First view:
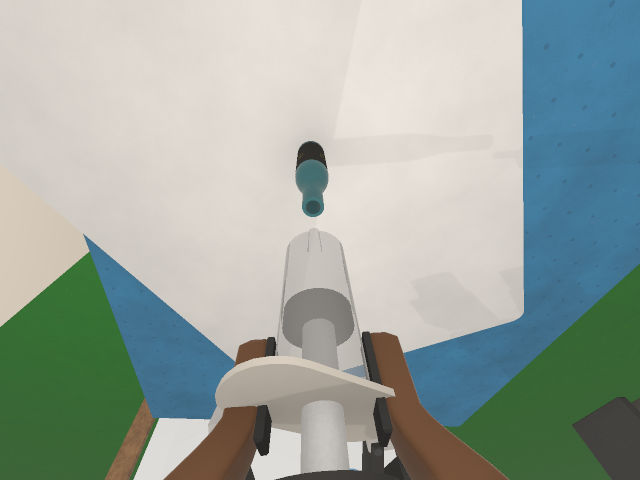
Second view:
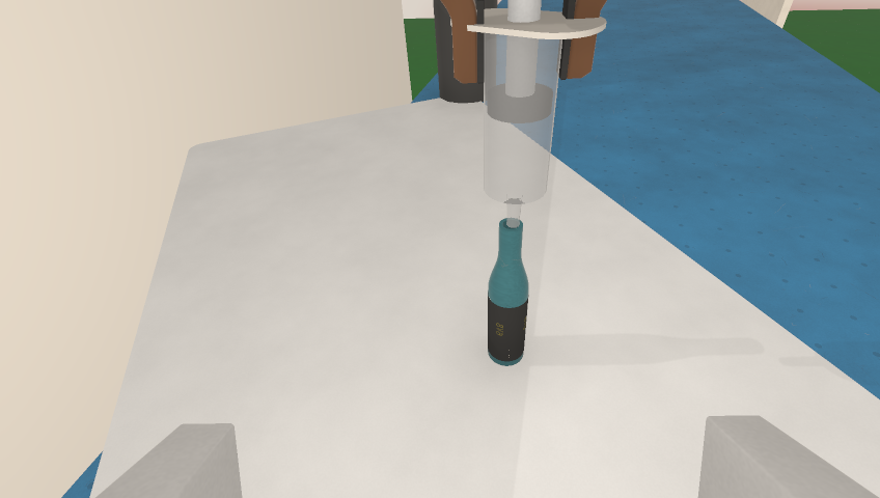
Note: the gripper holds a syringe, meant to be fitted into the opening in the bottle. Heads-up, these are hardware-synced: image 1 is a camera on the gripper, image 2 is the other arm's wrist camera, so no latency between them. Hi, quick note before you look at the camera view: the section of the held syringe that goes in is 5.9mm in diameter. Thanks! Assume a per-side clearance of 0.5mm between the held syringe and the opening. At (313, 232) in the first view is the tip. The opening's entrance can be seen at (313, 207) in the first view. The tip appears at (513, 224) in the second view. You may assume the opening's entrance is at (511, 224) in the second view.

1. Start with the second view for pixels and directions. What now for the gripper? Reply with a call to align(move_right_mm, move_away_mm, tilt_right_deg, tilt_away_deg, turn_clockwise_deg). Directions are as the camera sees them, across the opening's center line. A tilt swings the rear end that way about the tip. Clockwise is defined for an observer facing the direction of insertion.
align(-0.8, 9.1, 0, 0, 0)
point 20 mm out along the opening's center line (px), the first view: (314, 230)
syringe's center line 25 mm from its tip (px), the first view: (315, 268)
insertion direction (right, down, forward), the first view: [-0.05, -0.56, 0.83]
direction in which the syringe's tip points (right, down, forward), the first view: [-0.05, -0.56, 0.83]
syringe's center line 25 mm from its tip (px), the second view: (515, 167)
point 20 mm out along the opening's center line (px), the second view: (512, 182)
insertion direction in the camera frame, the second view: [0.07, 0.79, 0.61]
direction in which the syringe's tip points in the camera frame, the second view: [0.06, 0.79, 0.61]
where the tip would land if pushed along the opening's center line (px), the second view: (512, 237)
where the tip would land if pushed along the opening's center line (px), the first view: (313, 224)
